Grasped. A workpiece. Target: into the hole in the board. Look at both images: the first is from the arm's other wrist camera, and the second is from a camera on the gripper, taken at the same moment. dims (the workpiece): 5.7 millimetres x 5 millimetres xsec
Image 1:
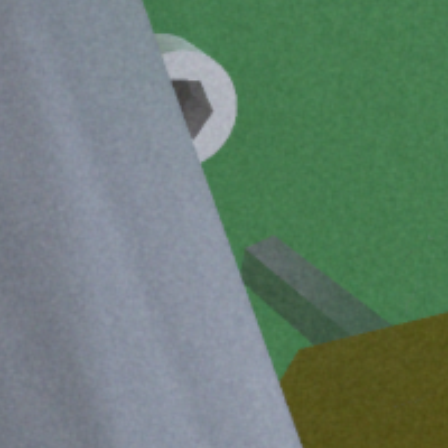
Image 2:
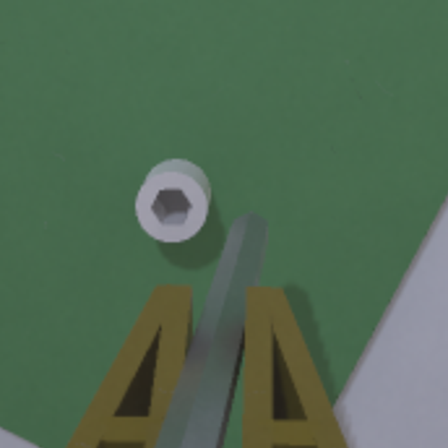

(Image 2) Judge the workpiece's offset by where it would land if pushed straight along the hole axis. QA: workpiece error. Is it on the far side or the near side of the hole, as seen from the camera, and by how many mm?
Near side, 3.0 mm
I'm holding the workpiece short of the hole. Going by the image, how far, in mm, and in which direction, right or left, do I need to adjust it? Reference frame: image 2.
12.1 mm, left
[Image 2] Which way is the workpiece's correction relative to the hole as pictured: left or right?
Left
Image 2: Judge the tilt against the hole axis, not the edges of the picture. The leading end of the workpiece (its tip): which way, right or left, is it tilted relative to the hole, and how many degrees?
Right, 3°
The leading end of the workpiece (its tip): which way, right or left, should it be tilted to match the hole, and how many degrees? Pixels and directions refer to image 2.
Left, 3°
